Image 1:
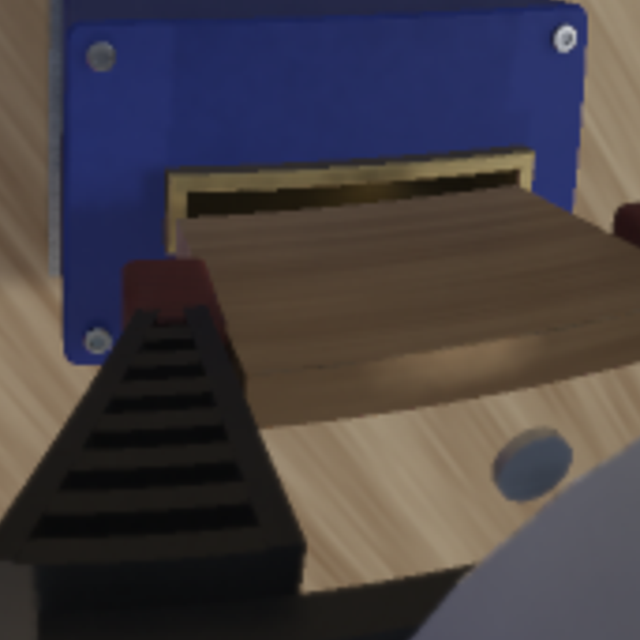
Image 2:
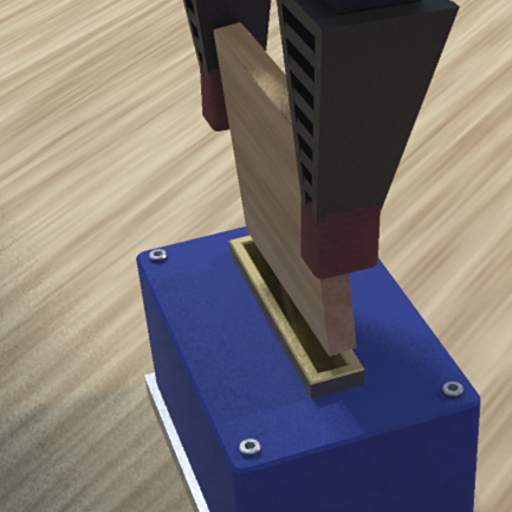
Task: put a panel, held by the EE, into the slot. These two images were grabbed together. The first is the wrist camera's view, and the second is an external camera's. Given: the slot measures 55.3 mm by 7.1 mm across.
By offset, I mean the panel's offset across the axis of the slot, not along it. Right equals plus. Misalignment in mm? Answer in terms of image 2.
1.7 mm
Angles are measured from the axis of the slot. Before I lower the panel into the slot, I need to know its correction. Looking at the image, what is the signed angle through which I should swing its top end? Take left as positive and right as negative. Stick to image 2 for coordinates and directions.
-3°
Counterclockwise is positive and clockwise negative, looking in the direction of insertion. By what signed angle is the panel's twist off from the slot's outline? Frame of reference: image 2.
+2°
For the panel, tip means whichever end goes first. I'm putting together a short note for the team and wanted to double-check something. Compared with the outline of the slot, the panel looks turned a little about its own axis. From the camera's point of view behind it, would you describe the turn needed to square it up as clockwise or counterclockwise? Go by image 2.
Clockwise
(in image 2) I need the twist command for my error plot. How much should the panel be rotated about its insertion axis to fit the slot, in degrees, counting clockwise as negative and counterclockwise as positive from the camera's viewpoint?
-2°
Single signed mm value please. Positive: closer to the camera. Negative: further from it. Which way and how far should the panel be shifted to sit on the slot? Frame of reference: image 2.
-2.2
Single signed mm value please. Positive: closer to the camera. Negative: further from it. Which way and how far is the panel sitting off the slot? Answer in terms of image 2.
2.2
